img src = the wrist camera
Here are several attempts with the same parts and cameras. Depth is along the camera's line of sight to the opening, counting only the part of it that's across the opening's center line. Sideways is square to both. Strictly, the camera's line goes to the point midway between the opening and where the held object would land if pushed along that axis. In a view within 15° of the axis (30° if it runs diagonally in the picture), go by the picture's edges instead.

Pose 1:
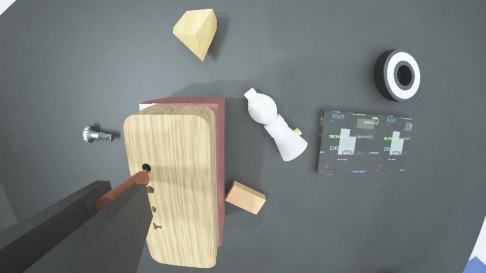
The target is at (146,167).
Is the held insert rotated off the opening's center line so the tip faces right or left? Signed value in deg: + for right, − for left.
4
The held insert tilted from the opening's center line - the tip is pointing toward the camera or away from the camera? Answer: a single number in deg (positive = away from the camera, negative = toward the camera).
3
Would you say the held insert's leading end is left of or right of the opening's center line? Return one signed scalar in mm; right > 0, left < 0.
2
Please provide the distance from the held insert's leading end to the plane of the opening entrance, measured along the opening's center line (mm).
0 mm

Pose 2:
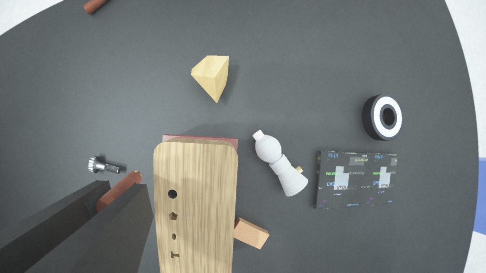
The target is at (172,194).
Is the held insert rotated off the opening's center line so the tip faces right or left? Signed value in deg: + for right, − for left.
-4
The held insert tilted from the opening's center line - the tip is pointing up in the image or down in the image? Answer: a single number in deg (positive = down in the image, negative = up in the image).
-7
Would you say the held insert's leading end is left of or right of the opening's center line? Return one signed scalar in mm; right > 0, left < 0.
-17
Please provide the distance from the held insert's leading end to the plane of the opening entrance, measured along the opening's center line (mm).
2 mm

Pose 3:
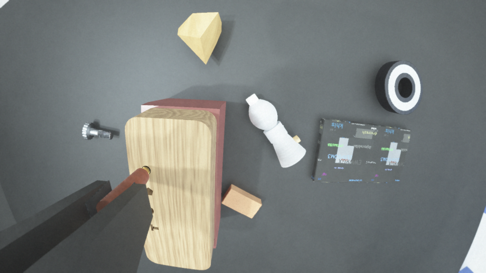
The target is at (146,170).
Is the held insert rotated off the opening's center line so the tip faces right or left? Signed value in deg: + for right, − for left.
0
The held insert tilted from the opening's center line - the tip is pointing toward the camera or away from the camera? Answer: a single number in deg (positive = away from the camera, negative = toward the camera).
0
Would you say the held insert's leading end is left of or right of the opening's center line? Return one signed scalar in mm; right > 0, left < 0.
0
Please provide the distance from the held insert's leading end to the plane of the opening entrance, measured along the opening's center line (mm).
0 mm

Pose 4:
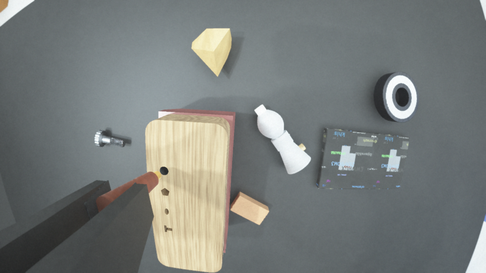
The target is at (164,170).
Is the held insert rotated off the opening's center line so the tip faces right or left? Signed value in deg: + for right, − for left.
11
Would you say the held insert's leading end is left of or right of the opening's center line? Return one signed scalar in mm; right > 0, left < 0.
0
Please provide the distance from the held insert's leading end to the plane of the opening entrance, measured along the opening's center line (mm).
8 mm

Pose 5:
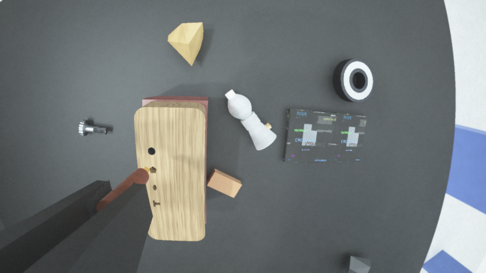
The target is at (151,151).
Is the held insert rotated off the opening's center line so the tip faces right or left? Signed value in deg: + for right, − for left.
9
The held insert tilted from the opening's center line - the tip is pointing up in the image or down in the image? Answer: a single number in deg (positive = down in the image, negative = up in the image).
-1
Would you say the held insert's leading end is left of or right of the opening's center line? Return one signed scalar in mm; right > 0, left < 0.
3
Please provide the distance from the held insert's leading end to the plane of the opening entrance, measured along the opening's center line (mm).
25 mm

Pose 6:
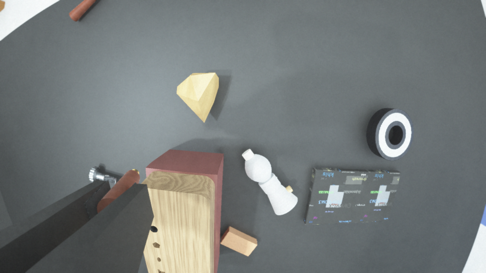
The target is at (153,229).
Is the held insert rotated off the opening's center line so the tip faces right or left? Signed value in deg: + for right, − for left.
-9
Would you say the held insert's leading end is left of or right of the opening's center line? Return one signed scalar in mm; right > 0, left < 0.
-25
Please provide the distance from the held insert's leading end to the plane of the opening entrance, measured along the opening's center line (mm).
1 mm

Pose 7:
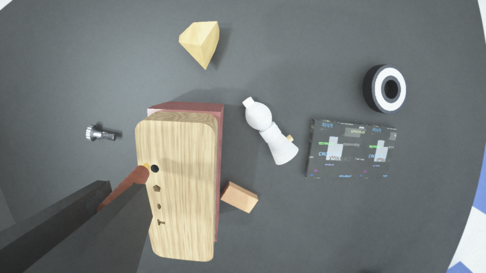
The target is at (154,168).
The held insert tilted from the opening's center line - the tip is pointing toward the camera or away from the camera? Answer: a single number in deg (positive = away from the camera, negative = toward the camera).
-6
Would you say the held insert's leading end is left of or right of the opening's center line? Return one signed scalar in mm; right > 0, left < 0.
-4
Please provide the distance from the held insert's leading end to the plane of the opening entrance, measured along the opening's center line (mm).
10 mm

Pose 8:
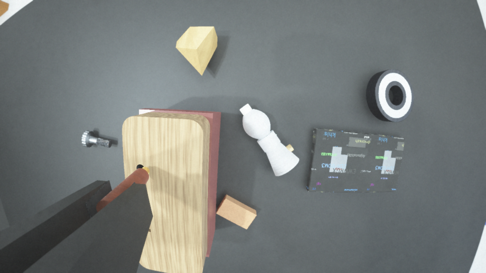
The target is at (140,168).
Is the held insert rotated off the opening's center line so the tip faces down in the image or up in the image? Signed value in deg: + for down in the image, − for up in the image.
-5
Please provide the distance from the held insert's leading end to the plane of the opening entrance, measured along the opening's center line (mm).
2 mm
